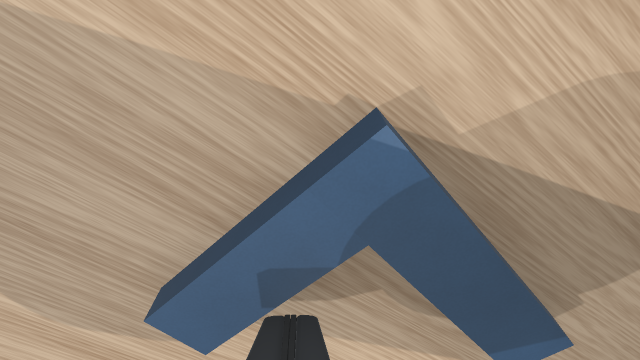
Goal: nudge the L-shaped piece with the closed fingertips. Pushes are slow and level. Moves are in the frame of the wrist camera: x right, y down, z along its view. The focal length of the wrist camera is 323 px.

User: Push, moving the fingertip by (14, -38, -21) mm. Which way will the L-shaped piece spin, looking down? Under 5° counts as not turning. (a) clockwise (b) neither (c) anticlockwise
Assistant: a

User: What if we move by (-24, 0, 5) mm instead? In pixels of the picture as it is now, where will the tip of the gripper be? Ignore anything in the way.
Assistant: (227, 315)
